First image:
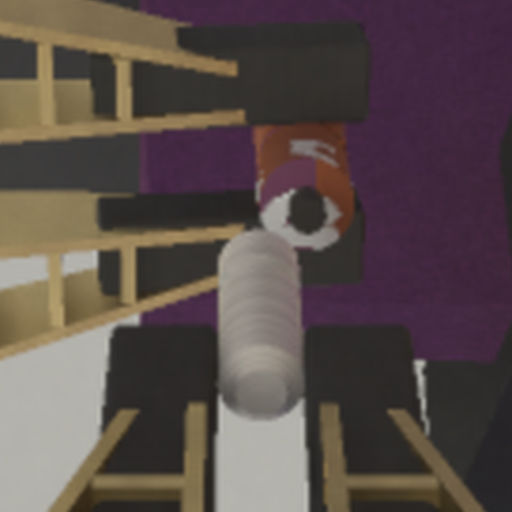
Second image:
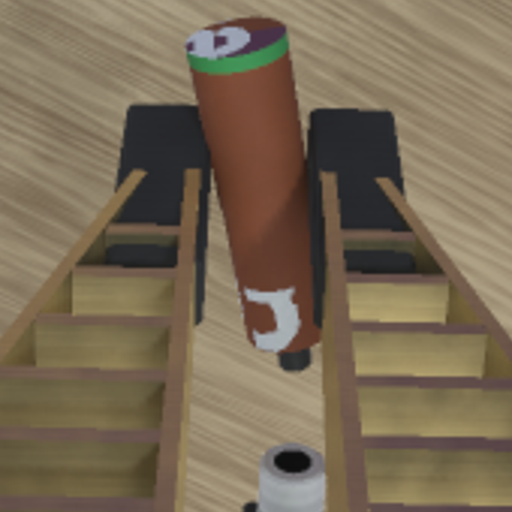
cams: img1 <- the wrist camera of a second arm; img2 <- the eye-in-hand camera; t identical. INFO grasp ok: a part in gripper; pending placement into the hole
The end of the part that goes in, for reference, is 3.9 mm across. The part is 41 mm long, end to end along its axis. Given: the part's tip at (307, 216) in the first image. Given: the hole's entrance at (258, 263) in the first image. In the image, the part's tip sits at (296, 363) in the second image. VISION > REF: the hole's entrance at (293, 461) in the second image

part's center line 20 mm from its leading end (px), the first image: (302, 168)
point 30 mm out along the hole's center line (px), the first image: (255, 136)
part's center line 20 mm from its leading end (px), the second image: (268, 212)
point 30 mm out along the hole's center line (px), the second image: (303, 233)
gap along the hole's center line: 10 mm
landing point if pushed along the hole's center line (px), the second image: (292, 434)
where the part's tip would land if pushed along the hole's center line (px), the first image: (311, 263)

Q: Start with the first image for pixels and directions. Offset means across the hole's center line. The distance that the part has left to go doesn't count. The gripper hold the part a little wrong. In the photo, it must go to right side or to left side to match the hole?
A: Left side

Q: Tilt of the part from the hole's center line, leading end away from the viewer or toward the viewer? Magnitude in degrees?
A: toward, 11 deg

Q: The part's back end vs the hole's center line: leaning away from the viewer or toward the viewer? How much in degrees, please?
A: away, 11 deg

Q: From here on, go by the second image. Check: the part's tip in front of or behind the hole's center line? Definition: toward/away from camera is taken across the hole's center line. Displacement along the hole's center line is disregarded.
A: behind

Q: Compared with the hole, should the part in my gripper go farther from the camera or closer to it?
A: It should go closer to the camera.
